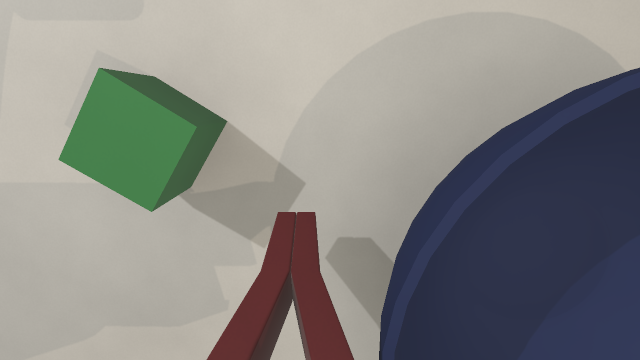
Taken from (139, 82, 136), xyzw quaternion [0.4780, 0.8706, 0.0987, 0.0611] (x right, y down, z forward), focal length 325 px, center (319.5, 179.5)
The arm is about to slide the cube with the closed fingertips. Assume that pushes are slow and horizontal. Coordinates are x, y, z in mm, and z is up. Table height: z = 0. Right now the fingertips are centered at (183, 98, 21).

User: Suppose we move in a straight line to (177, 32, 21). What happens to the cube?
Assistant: It slides, and turns counterclockwise by about 30° (seen from above).

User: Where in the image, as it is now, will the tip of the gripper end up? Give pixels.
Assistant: (147, 118)

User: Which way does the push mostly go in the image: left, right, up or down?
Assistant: left

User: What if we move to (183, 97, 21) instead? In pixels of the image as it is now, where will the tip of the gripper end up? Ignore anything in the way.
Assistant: (295, 226)

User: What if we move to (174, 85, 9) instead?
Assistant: (282, 183)
